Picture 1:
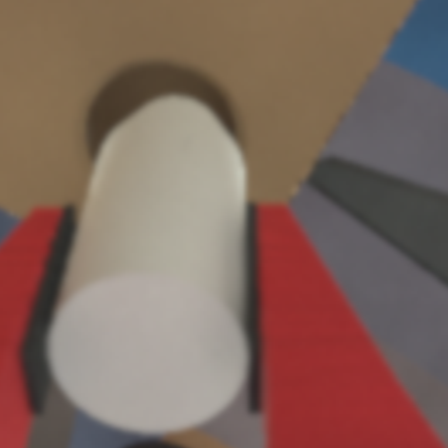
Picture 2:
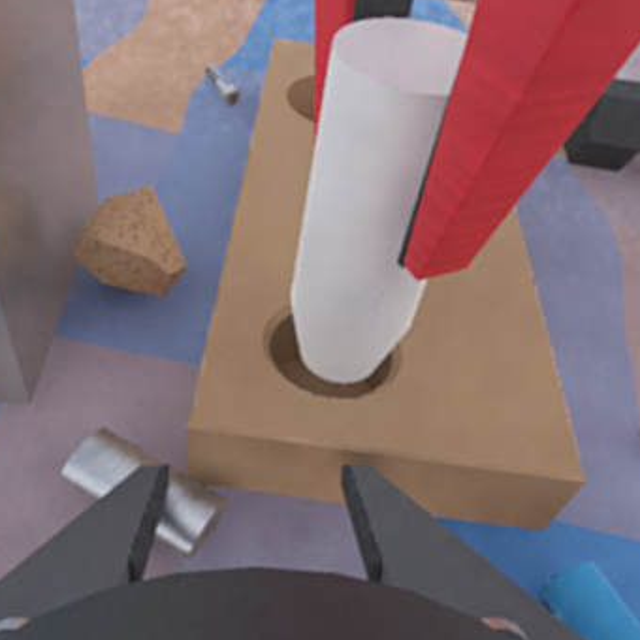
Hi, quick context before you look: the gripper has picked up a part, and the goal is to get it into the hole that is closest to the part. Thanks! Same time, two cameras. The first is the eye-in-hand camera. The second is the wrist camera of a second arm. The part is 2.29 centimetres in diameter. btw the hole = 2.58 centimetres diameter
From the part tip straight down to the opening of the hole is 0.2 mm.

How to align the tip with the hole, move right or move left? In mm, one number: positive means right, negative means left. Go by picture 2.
-1.7
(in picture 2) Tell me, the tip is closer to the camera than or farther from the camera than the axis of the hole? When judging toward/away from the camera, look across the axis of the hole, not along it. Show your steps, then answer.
Picture 2: tip at (338, 353), hole at (332, 345)
Picture 1: tip at (175, 139), hole at (159, 139)
Let g be the gap along the axis, d the offset away from picture 2's camera, and s the offset to the right in picture 2
s ≈ 1.7 mm
In picture 2 it looks -1.4 mm out along the axis: 0.71 g + 0.71 d - 0.01 s = -1.4
In picture 1 it looks 2.6 mm across the axis (right is positive): -0.9 d + 0.45 s = 2.6
Solving: g = 0.1 mm, d = -2.0 mm
Answer: Closer
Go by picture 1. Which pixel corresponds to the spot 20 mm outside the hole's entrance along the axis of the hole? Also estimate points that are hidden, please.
(150, 196)
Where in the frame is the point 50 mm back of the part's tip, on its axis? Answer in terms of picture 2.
(400, 118)
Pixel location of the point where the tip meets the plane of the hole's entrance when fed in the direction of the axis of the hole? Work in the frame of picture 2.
(338, 354)
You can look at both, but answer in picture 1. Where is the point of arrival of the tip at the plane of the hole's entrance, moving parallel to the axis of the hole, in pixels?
(175, 139)
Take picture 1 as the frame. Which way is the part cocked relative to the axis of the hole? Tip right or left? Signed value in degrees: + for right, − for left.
0
